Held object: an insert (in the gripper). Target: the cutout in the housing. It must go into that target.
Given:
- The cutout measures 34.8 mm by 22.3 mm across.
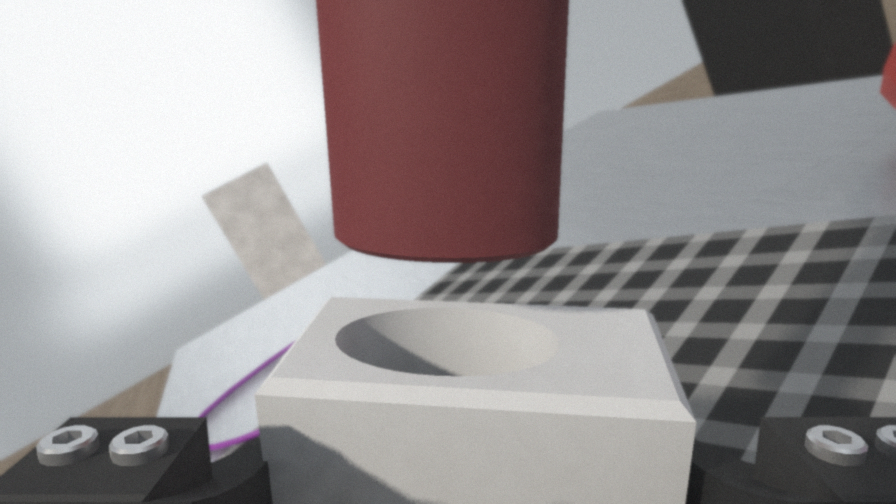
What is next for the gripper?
It's lined up and straight, so guide it straight in.

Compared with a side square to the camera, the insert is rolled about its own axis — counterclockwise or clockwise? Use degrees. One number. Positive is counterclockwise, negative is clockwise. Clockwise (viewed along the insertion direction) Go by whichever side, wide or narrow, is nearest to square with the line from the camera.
-8.1

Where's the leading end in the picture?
[444, 241]

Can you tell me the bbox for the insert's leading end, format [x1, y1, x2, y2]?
[342, 223, 547, 263]

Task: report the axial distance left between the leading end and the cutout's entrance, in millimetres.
15.7 mm

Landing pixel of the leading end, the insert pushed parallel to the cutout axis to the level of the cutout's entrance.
[446, 338]
